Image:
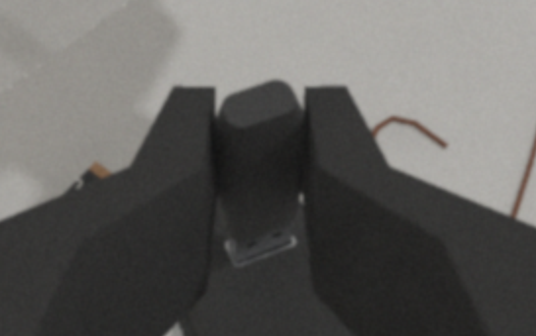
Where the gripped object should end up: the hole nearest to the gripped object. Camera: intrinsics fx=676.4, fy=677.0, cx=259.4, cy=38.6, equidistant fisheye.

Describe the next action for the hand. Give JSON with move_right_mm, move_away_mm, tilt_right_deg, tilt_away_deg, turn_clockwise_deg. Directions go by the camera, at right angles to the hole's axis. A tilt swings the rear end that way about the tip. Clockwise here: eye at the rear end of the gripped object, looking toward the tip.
{"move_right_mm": 0.1, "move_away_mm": -0.1, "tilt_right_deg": 4, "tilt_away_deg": -2, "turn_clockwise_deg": 0}
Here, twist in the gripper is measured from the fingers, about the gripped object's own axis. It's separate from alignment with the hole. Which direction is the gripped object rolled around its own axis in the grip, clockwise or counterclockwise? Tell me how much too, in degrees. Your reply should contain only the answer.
23° counterclockwise
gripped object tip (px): (260, 242)
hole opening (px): (260, 243)
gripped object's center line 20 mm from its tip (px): (260, 195)
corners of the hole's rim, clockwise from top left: (227, 243), (283, 223), (293, 243), (236, 264)
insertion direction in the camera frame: [-0.06, 0.63, 0.77]
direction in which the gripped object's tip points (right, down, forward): [0.00, 0.66, 0.75]
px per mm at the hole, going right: 5.0
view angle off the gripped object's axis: 24°
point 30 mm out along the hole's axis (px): (271, 174)
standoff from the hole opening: 0.4 mm
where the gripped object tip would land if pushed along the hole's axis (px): (260, 243)
